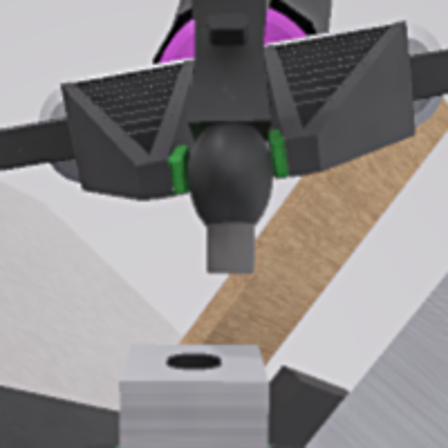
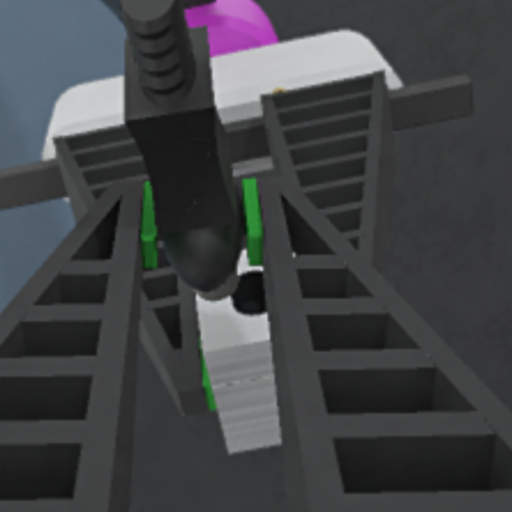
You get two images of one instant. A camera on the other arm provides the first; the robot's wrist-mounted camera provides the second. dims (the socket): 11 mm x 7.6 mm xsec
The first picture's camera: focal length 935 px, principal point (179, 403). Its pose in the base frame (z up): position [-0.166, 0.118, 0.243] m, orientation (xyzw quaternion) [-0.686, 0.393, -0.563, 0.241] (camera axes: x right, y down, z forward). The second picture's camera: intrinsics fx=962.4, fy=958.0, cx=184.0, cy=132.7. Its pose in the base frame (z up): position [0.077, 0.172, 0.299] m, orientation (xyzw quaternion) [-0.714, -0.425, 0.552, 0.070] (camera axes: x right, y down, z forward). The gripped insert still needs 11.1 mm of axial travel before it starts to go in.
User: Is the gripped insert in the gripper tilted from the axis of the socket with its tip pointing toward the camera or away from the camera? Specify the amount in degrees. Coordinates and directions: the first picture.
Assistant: 9 deg toward
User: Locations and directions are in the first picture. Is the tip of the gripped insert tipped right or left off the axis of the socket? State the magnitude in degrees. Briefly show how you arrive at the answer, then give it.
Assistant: Tip at (230, 273)
30 mm back along its center line: (230, 53)
If it were straight, that would be at (233, 47)
The difference has a component of 2.8 px left
At about 7.42 px/mm, that's 2.8 / 7.42 = 0.4 mm
Its back end leans asin(0.4 / 30) = 1° that way, so its tip points right
=> 1 deg right
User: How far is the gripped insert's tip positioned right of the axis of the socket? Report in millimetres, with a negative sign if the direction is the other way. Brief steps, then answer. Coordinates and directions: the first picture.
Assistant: Tip at (230, 273), socket at (194, 361)
Gap along the axis ≈ 11.1 mm
Pushed straight in, it lands at (229, 350)
Its miss has a component of 35.2 px right
Scale that way ≈ 7.12 px/mm
Offset = 35.2 / 7.12 = 4.9 mm
=> 4.9
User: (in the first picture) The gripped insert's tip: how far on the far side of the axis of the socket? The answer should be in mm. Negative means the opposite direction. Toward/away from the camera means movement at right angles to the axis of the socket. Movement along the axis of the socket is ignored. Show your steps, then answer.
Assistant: The first picture: tip at (230, 273), socket at (194, 361)
The second picture: tip at (215, 275), socket at (253, 292)
Let g be the gap along the axis, d the offset away from the first picture's camera, and s the offset to the right in the first picture
s ≈ 4.9 mm
In the first picture it looks 12.4 mm out along the axis: 0.97 g + 0.22 d = 12.4
In the second picture it looks 3.5 mm out along the axis: 0.75 g - 0.67 d + 0.02 s = 3.5
Solving: g = 11.1 mm, d = 7.4 mm
=> 7.4
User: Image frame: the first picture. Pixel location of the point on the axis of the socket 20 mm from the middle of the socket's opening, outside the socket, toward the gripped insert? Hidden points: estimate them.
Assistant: (194, 212)
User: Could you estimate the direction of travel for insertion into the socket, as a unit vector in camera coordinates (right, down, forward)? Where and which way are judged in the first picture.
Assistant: [0.00, 0.96, 0.27]
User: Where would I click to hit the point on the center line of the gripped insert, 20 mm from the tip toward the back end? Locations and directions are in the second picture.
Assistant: (193, 181)
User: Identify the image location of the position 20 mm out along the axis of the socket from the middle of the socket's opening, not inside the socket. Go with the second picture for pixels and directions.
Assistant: (233, 194)
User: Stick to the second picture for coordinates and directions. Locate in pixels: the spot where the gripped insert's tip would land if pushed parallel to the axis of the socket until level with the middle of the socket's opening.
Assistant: (227, 329)
